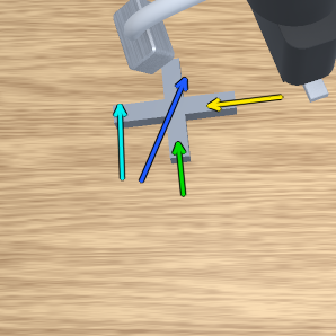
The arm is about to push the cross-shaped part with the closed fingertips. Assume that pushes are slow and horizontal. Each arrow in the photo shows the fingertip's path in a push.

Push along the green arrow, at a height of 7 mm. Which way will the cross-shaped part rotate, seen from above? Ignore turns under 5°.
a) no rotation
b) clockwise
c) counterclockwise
a
